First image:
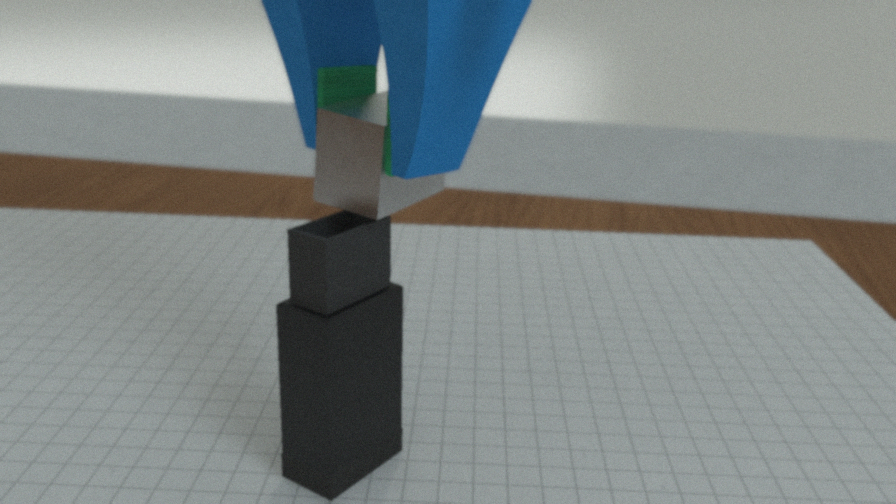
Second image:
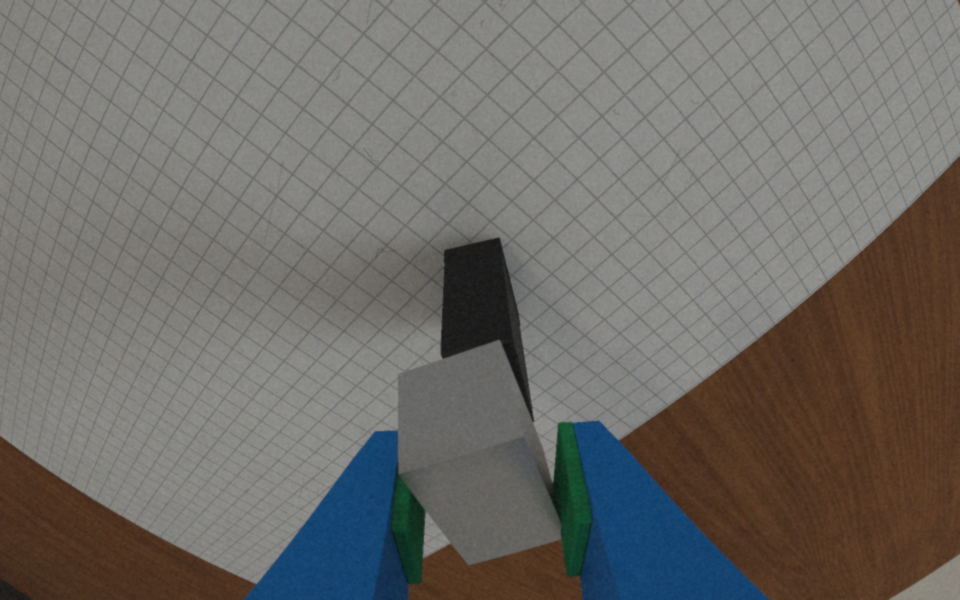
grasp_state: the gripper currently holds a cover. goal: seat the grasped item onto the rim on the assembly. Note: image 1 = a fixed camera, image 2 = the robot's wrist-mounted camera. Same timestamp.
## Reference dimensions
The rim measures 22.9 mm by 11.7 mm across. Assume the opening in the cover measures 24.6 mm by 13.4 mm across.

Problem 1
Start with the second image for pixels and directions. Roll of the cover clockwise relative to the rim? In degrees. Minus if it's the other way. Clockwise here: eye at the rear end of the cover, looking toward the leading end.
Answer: -5
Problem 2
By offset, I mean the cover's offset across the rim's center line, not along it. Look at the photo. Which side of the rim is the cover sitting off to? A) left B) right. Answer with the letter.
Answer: A
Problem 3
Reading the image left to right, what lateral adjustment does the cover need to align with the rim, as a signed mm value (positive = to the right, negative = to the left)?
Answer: +3.2 mm
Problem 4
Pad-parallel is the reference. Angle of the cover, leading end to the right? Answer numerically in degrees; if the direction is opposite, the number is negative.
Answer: -5
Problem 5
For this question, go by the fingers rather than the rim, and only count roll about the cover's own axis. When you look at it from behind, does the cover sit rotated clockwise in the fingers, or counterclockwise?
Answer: counterclockwise
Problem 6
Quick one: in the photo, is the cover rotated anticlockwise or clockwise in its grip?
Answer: It's rotated anticlockwise in its grip.
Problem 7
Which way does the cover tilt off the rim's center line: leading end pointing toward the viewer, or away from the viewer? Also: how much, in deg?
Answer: 1° away
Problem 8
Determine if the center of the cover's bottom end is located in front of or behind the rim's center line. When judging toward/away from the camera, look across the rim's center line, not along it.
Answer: in front
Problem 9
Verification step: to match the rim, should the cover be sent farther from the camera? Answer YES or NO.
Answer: YES
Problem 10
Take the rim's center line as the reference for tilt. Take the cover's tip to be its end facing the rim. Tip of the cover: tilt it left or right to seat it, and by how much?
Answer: Right by 5°
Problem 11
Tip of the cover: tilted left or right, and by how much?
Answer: Left by 5°
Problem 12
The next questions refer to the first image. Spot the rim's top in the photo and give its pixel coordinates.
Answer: (340, 222)
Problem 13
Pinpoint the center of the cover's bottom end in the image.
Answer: (380, 195)
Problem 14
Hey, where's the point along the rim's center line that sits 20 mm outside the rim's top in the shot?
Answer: (339, 138)
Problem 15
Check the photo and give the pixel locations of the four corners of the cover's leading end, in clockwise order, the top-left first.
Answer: (313, 200), (384, 172), (443, 190), (377, 221)
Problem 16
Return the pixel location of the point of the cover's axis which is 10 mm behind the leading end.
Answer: (383, 156)
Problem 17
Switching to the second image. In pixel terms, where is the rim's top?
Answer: (494, 450)
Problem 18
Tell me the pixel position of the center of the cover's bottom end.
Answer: (476, 413)
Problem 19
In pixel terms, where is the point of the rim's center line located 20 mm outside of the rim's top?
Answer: (499, 531)
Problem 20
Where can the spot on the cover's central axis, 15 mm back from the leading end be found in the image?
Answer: (486, 475)
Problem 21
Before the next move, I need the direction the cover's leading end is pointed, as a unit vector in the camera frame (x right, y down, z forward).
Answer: [-0.12, -0.53, 0.84]
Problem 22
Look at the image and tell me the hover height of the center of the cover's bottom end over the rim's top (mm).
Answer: 3.1
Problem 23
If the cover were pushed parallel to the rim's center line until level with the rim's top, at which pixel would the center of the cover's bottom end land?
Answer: (475, 401)
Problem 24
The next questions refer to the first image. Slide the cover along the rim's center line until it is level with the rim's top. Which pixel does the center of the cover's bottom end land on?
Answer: (380, 207)
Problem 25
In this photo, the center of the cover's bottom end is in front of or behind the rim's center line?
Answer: behind
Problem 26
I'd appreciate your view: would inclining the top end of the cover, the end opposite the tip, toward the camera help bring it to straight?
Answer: No
